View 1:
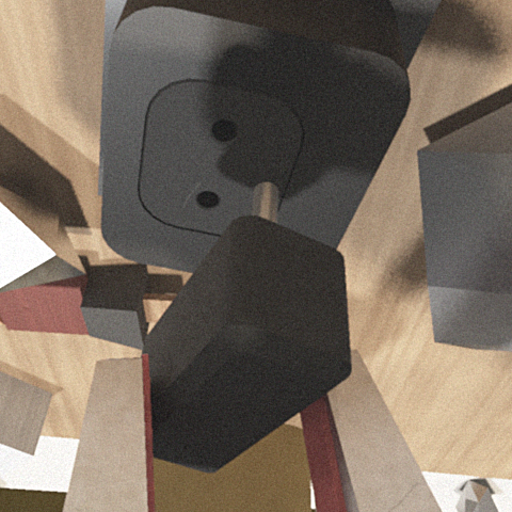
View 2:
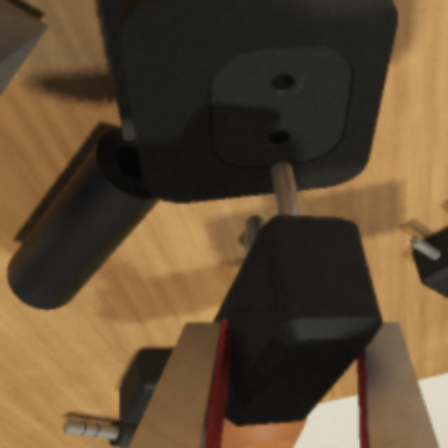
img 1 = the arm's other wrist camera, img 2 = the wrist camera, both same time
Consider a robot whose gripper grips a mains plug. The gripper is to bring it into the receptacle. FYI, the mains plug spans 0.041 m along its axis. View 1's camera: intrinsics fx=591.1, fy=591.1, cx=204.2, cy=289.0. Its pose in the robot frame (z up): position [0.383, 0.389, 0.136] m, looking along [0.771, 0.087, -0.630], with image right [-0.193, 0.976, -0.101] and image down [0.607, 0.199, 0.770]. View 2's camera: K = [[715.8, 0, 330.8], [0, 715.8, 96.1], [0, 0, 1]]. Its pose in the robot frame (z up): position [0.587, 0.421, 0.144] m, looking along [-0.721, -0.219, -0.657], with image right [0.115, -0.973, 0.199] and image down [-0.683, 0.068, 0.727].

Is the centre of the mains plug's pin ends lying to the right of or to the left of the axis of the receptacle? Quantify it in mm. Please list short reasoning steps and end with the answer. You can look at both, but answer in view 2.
Tip at [267, 194], receptacle at [280, 112]
Gap along the axis ≈ 19.3 mm
Pushed straight in, it lands at [255, 126]
Its miss has a component of 27.6 px left
Scale that way ≈ 4.34 px/mm
Offset = 27.6 / 4.34 = 6.4 mm
Final answer: left, 6.4 mm
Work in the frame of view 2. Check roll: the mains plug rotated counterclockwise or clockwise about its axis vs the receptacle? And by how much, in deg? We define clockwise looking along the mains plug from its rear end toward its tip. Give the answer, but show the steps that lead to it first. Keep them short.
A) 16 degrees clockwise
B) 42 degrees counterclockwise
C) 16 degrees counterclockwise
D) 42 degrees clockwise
Across its tip, its midline runs from [257, 193] to [276, 194]
Matched to the receptacle, that would run from [257, 195] to [276, 193]
So it's rolled about 16° clockwise
Final answer: A
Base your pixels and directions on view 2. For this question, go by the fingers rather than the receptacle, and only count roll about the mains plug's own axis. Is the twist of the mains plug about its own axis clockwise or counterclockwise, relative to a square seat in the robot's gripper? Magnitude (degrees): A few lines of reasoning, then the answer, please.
Across its tip, its midline runs from [257, 193] to [276, 194]
Square in the fingers, that would run from [257, 196] to [276, 192]
So it's rolled about 21° clockwise
Final answer: clockwise, 21 degrees
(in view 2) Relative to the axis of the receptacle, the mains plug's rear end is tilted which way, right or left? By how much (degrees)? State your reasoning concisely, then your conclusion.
Tip at [267, 194]
30 mm back along its center line: [289, 325]
If it were straight, that would be at [289, 325]
The difference has a component of 0.0 px left
At about 5.38 px/mm, that's 0.0 / 5.38 = 0.0 mm
Its rear end leans asin(0.0 / 30) = 0° that way
Final answer: 0 degrees
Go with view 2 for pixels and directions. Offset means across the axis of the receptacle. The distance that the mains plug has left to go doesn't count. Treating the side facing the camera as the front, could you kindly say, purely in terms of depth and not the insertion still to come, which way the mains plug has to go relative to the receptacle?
Toward the front
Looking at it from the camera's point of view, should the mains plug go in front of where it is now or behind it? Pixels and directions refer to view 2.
front
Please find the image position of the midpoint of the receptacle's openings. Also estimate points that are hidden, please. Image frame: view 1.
[215, 168]
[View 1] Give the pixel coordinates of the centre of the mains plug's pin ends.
[240, 223]
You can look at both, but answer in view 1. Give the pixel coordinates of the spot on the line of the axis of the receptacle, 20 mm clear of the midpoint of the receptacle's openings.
[206, 235]
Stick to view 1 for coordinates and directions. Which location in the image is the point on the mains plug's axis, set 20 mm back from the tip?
[233, 306]
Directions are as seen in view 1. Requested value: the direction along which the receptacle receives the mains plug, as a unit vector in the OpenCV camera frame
[0.10, -0.77, 0.63]
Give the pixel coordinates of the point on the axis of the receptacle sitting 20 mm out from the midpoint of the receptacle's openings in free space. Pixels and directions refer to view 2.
[295, 182]
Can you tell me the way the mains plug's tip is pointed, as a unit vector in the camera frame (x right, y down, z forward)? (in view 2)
[-0.20, -0.73, 0.66]
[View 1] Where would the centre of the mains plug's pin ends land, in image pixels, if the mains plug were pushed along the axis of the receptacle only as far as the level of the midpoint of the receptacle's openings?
[246, 158]
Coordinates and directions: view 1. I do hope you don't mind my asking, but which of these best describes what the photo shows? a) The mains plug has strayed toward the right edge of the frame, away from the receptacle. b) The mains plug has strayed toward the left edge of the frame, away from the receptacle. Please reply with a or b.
a
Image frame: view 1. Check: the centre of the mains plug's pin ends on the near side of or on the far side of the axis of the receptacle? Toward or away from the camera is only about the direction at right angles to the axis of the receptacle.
near side
